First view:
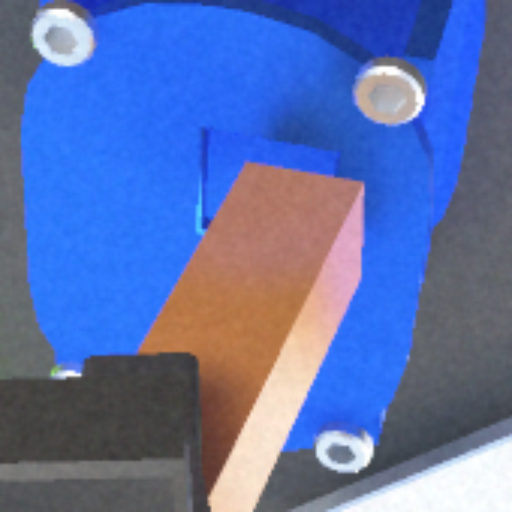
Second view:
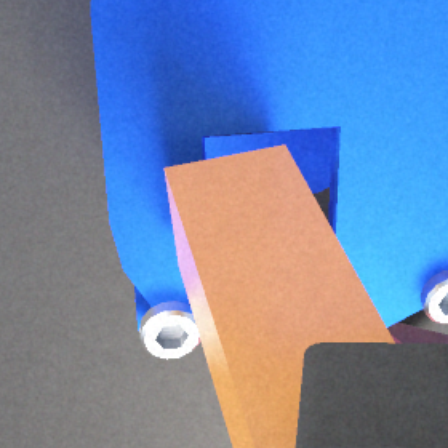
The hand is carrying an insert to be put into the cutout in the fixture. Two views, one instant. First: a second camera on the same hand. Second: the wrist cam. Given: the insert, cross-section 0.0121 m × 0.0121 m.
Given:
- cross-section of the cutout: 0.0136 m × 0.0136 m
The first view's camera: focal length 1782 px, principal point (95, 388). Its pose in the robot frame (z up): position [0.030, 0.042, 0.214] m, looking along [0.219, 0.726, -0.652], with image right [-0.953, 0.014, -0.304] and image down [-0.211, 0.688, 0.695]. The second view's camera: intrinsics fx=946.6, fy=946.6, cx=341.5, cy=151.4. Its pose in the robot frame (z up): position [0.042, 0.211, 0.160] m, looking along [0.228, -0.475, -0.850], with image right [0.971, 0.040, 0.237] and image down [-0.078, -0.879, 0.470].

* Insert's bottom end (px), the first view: (304, 220)
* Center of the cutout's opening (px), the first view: (265, 194)
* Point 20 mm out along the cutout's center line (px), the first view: (215, 325)
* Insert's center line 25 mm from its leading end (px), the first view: (221, 381)
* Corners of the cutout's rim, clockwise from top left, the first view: (203, 129), (336, 154), (325, 256), (199, 231)
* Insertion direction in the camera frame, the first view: [0.30, -0.69, 0.65]
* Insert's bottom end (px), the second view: (231, 206)
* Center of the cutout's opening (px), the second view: (272, 191)
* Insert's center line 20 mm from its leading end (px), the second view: (283, 334)
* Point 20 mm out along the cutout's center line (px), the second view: (312, 308)
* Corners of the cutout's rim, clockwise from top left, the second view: (205, 138), (337, 128), (333, 239), (208, 252)
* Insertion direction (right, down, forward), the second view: [-0.24, -0.47, 0.85]
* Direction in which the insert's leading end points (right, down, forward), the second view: [-0.32, -0.49, 0.81]
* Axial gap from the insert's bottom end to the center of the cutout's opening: 2.6 mm
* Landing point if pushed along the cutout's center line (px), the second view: (227, 193)
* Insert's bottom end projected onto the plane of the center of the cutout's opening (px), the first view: (310, 204)
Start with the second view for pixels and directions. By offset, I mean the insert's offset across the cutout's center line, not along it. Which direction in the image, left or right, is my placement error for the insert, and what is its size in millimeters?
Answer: Left, 4.5 mm
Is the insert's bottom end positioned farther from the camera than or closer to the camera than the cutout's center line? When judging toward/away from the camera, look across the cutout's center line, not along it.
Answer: Closer
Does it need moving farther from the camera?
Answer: Yes.
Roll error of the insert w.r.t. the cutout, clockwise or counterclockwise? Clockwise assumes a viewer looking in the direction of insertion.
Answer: Counterclockwise
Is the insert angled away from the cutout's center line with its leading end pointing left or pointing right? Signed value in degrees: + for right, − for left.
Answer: -4
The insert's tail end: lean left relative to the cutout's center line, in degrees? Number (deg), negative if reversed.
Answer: -4
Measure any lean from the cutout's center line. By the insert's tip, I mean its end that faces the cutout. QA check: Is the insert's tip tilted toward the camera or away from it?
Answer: The tip is tilted 3° toward the camera.
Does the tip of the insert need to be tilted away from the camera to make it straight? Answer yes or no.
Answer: yes
